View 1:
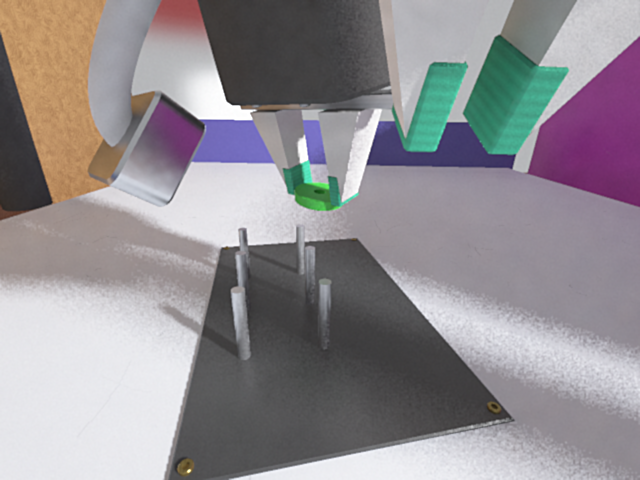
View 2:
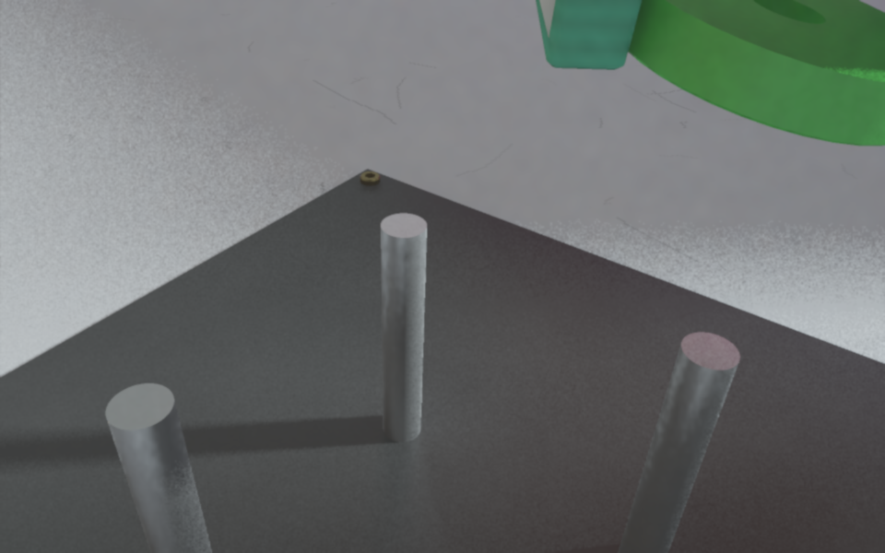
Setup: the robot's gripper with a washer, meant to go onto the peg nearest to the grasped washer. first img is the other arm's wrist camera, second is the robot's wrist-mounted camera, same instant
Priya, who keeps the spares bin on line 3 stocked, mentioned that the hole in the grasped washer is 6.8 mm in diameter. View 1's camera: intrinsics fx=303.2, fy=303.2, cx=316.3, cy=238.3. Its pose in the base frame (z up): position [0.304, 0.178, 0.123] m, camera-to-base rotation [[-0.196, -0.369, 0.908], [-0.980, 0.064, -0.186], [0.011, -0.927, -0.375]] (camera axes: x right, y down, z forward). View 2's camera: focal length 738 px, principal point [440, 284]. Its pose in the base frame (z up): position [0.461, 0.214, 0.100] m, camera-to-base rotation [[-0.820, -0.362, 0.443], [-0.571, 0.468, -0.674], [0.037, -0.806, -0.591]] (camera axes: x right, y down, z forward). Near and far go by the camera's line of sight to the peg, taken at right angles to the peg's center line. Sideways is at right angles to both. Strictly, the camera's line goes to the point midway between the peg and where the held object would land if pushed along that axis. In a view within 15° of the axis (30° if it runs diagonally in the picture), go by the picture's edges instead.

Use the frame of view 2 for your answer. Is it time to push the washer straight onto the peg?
No. Swing the washer's tail end 11° left, pivoting on its bottom. Shift the washer 3.8 mm right and 6.8 mm closer to the camera. Then push it straight on.
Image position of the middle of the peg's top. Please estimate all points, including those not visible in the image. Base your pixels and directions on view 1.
[310, 248]
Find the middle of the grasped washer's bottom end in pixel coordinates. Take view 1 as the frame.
[318, 200]
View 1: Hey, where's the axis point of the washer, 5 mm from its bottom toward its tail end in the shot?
[319, 192]
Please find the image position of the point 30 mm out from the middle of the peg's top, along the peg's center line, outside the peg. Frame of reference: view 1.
[310, 199]
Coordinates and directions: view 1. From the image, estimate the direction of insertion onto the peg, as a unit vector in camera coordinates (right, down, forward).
[-0.01, 0.93, 0.37]
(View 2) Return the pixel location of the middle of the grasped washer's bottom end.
[758, 64]
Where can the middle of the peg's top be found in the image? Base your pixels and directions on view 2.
[710, 350]
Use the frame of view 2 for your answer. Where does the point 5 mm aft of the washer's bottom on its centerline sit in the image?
[785, 11]
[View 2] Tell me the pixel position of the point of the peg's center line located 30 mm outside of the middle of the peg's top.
[802, 77]
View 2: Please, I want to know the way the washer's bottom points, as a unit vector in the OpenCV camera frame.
[-0.21, 0.75, 0.63]
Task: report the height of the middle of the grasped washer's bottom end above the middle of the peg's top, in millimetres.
28.3 mm
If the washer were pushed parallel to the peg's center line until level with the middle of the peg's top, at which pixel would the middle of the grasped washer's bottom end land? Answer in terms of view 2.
[686, 305]
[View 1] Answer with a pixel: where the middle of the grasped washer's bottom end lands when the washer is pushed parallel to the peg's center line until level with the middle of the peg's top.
[318, 244]
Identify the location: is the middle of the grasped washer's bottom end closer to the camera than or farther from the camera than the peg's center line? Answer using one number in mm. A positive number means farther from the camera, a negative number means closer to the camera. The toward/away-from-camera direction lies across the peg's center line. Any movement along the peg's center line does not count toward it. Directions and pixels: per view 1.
5.9
